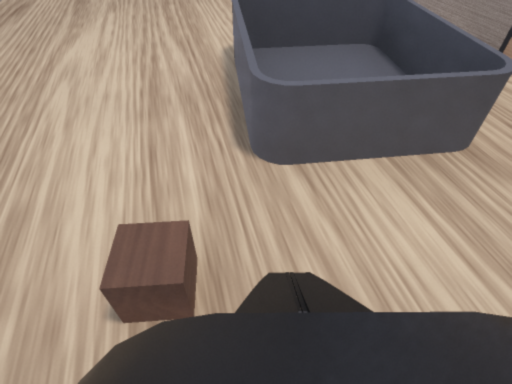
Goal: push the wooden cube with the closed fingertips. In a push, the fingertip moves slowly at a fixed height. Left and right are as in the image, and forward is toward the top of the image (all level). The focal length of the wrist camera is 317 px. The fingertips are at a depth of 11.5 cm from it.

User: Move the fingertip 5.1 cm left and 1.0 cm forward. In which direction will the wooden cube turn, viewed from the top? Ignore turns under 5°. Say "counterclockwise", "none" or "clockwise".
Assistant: clockwise

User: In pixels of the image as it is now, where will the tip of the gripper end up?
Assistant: [155, 271]

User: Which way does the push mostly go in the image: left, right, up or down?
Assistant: left

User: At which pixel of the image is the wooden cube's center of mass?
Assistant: [156, 271]

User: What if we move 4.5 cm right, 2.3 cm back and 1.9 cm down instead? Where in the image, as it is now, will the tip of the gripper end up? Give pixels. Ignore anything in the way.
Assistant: [415, 382]

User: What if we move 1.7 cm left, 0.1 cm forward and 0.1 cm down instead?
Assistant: [242, 292]
